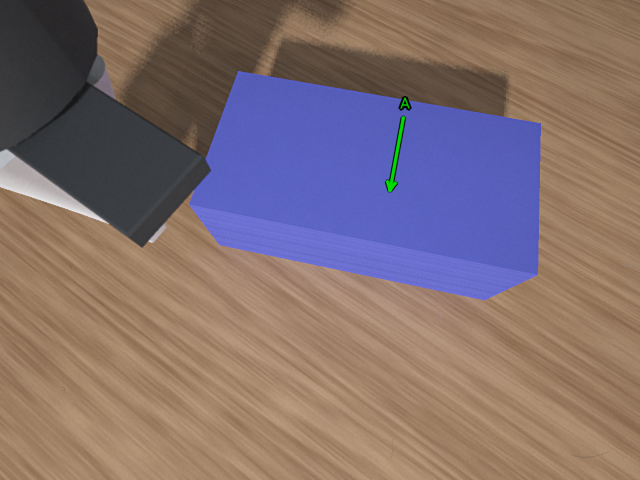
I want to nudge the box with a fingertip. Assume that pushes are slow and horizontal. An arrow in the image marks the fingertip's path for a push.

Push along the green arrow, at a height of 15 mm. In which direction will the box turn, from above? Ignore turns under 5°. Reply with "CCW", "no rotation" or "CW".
CW
